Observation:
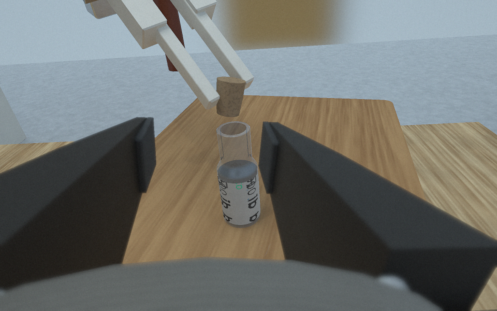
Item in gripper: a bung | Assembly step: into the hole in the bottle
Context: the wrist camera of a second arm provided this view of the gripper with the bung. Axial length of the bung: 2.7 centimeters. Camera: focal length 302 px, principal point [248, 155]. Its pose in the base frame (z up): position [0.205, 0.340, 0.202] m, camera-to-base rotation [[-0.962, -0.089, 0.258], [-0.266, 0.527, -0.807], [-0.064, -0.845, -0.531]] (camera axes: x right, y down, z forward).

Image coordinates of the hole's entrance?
[233, 128]
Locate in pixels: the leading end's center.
[227, 113]
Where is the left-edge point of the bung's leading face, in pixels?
[216, 112]
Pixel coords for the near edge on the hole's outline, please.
[233, 134]
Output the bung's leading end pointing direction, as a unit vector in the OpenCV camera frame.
[-0.12, 0.90, 0.41]
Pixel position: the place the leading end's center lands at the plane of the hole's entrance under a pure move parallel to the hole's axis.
[229, 126]
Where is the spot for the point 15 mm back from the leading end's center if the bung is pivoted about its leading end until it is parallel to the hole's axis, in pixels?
[225, 95]
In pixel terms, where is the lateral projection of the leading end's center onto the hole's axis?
[231, 115]
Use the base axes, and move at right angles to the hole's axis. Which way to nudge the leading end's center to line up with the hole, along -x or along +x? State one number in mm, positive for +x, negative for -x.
-4.3
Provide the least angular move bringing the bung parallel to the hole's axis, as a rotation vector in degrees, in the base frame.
[-10, 8, 0]
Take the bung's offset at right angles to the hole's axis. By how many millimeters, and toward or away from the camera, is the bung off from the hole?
4.5 mm away from the camera.
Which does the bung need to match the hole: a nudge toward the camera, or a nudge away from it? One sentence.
It needs a nudge toward the camera.
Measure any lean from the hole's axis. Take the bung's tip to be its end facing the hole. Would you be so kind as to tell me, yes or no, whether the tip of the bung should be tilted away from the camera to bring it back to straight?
Yes
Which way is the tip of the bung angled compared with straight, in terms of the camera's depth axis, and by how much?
Toward the camera, 7°
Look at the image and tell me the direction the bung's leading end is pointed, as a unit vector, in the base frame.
[0.15, 0.18, -0.97]
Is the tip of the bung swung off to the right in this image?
No.
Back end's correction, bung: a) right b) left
b
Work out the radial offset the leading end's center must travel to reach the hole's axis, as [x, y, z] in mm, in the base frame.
[-4.3, 3.1, 0.0]
